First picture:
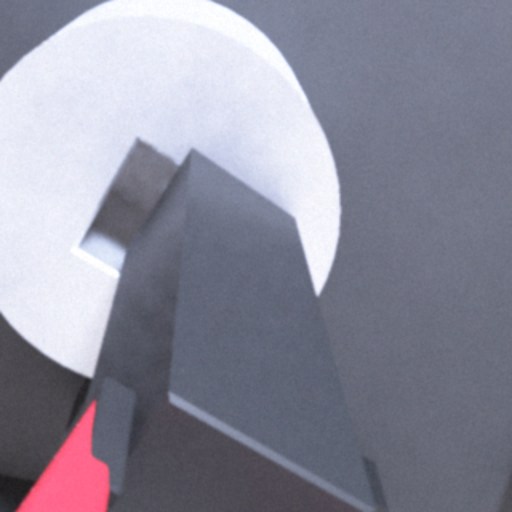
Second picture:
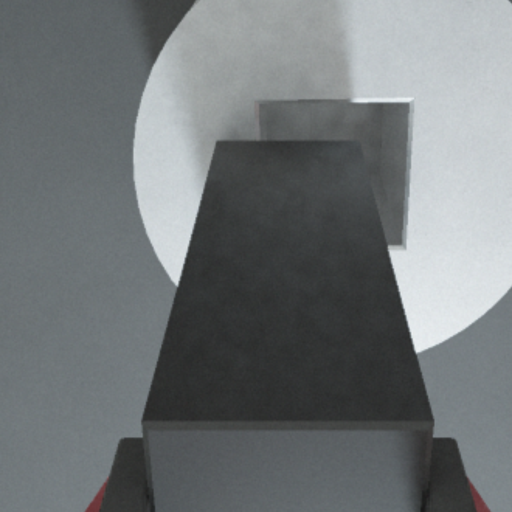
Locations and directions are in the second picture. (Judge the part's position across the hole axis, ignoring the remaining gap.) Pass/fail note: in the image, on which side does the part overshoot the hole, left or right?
Left

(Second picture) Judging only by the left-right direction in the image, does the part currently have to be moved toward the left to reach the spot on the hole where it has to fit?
No

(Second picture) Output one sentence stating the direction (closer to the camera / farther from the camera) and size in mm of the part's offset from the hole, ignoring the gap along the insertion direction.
The part is 6.4 mm farther from the camera.

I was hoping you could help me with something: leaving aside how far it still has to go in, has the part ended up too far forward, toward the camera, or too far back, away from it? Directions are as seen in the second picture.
back
